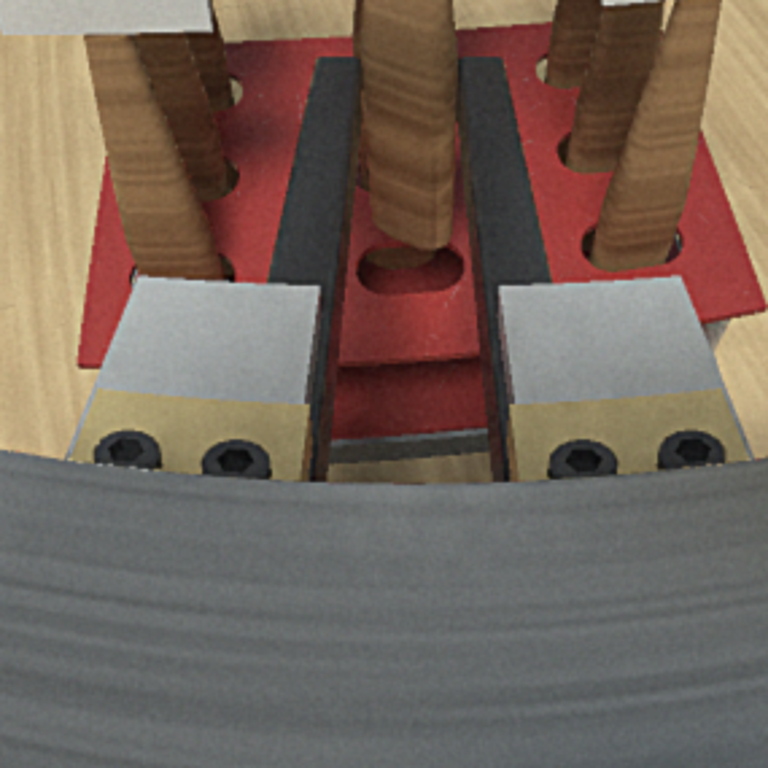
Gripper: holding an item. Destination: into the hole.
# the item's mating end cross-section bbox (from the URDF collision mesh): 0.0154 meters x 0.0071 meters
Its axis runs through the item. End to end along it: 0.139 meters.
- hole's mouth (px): (410, 266)
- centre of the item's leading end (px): (412, 235)
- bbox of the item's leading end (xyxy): [388, 221, 435, 250]
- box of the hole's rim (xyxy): [355, 239, 464, 295]
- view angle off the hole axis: 32°
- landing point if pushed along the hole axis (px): (412, 241)
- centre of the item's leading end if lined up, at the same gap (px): (410, 260)
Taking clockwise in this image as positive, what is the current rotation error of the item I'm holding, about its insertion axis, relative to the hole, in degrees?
+32°
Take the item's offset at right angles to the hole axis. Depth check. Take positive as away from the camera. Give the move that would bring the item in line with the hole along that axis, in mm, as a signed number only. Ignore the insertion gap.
-5.7
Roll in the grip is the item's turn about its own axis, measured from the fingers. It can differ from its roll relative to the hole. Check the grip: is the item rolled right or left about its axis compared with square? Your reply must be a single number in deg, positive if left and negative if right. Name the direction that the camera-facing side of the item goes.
27
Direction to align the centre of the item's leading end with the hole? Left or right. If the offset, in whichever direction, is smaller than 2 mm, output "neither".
neither
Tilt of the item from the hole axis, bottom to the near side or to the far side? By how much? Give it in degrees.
far side, 2°
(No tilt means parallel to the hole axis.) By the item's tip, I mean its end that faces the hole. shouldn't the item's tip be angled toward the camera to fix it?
yes
